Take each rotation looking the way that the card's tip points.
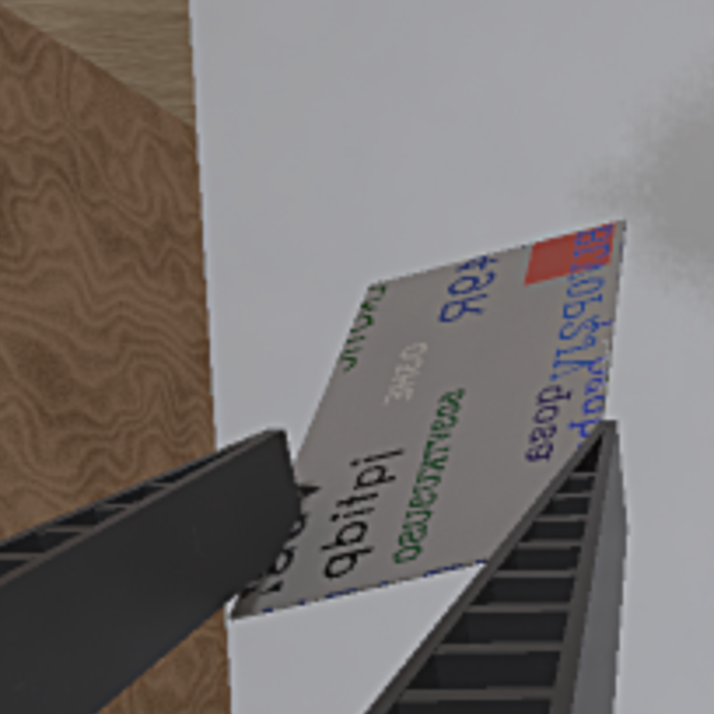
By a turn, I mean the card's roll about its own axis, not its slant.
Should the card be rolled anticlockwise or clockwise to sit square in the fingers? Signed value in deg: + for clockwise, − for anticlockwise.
12
